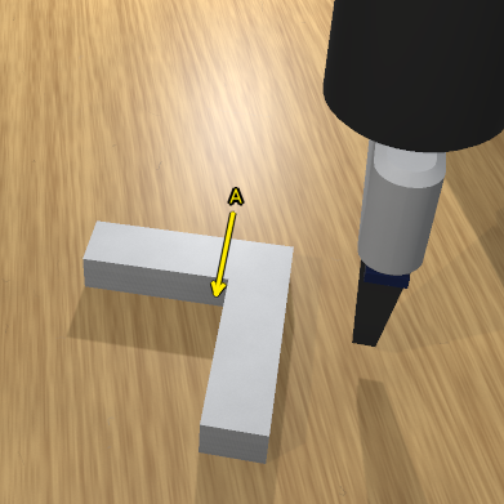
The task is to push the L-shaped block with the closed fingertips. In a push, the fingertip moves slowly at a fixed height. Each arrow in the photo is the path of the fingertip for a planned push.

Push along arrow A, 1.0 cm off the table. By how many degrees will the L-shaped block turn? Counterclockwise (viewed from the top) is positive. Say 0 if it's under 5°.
0
